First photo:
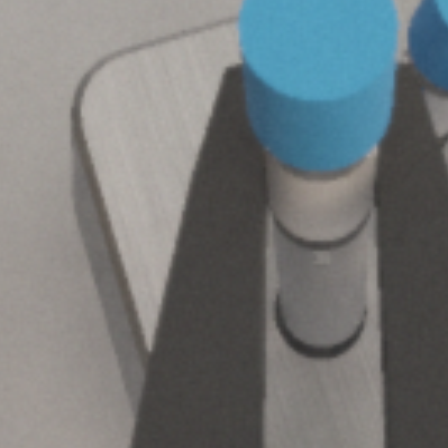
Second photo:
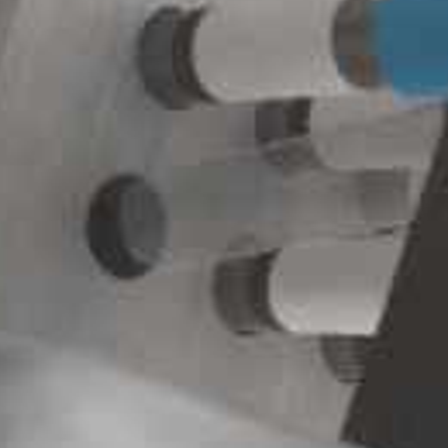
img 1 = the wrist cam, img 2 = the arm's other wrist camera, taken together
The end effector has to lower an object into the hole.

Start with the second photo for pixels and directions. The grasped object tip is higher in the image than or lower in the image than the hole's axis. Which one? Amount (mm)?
0 mm

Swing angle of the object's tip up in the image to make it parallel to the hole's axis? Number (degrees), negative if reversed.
+8

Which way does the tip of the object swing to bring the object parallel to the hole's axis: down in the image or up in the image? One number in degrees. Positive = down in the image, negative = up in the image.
-8

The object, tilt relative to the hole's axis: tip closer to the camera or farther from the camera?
Farther
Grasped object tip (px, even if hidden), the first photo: [322, 305]
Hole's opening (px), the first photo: [320, 311]
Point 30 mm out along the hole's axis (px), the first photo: [361, 258]
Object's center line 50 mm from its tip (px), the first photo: [320, 152]
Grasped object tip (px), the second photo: [154, 223]
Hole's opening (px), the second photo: [127, 226]
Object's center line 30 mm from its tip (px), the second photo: [408, 166]
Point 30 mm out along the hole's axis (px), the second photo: [389, 221]
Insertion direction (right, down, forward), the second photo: [-0.85, 0.04, 0.53]
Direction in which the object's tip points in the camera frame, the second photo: [-0.81, 0.18, 0.56]
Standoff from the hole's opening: 4 mm
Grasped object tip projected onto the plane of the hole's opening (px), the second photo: [126, 224]
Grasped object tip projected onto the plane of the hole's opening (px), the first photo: [318, 311]

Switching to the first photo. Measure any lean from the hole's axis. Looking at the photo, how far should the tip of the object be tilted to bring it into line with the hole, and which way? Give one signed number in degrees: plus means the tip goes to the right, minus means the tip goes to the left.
-7°

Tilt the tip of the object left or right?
Left
